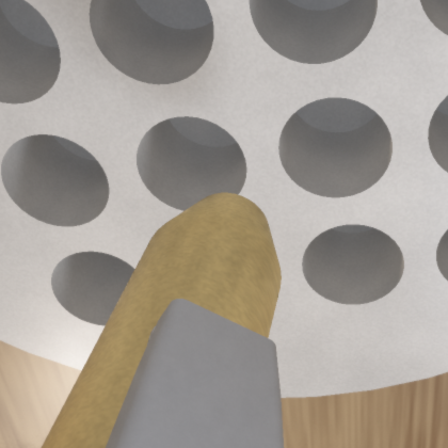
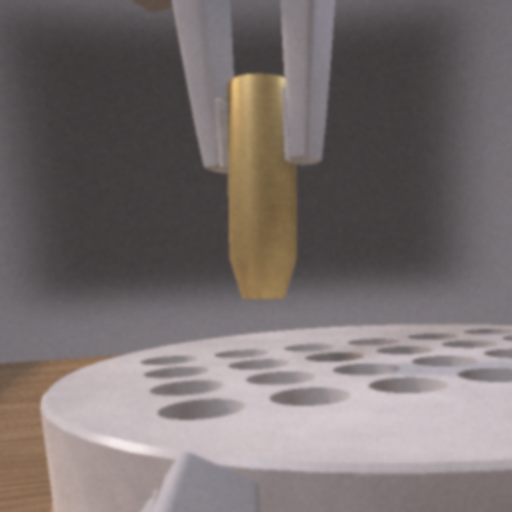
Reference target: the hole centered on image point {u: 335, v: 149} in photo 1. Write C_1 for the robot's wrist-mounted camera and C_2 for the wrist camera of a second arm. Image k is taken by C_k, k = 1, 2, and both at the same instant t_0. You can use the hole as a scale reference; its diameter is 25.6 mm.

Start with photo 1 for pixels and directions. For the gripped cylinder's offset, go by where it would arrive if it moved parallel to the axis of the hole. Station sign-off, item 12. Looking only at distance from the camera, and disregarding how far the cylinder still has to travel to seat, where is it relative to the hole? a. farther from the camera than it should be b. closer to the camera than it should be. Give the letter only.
a

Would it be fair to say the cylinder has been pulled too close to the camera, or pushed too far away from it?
pushed

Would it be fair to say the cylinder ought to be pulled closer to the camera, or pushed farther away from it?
pulled

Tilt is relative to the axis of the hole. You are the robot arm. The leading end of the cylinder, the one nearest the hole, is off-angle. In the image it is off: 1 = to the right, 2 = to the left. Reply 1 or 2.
1

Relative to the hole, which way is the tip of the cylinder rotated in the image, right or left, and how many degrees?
Right, 4 degrees

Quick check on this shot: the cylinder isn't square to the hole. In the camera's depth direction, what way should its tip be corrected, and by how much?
Toward the camera, 3°

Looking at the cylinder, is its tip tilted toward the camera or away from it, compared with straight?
away

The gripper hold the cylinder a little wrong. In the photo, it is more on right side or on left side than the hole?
Left side
